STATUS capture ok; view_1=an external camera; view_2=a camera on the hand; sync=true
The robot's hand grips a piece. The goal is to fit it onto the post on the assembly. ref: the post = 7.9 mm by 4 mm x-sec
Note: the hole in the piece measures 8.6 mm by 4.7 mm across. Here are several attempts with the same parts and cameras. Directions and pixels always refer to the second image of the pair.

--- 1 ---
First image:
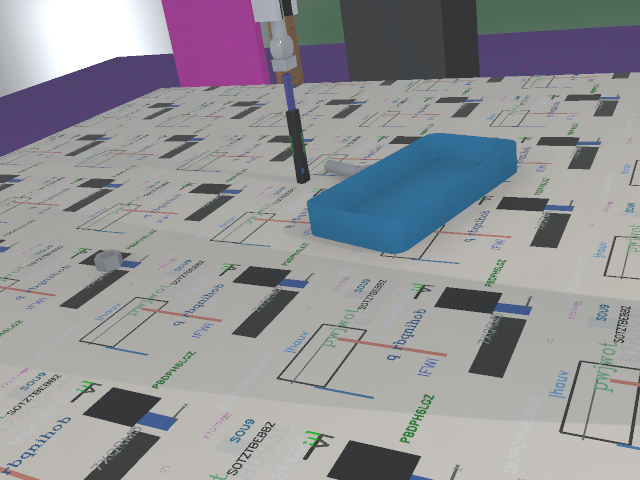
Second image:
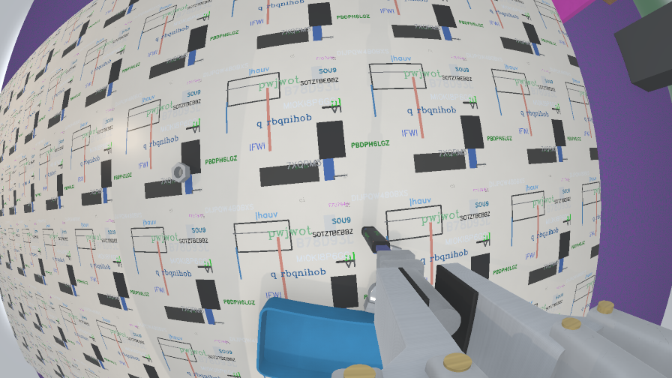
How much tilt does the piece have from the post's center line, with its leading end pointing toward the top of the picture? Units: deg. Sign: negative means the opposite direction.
0.0
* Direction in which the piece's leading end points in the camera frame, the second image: [0.00, 0.00, 1.00]

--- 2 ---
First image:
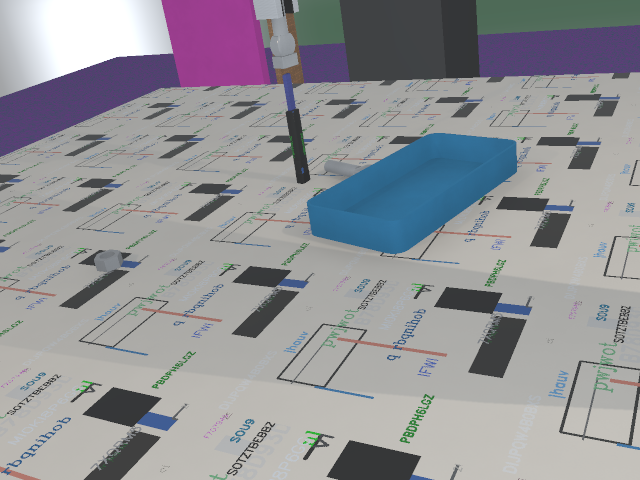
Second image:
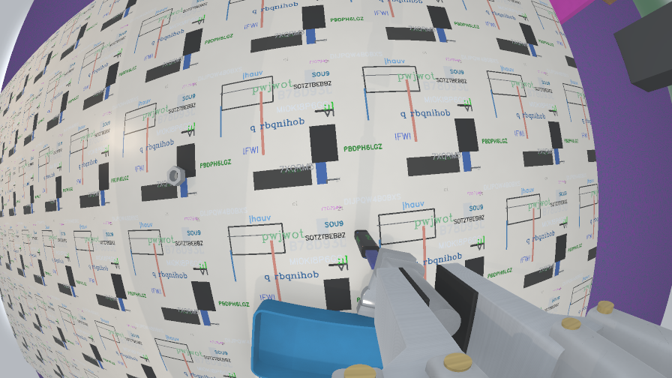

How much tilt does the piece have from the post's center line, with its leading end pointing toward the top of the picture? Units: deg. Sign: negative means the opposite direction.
0.0
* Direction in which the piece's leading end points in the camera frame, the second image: [-0.01, 0.00, 1.00]
